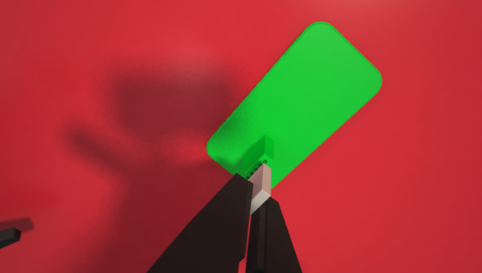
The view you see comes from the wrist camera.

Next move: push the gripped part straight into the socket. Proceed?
Not yet. Roll the gripped part 3 degrees clockwise, as seen from its rear end. Then slide it straight in.
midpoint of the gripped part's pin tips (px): (256, 170)
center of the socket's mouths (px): (256, 170)
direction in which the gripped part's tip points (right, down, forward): [0.10, -0.39, 0.91]

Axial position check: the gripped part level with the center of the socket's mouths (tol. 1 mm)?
yes
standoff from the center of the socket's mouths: 0.01 cm
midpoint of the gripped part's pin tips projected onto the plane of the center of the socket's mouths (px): (256, 170)
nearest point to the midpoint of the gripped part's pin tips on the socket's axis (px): (256, 170)
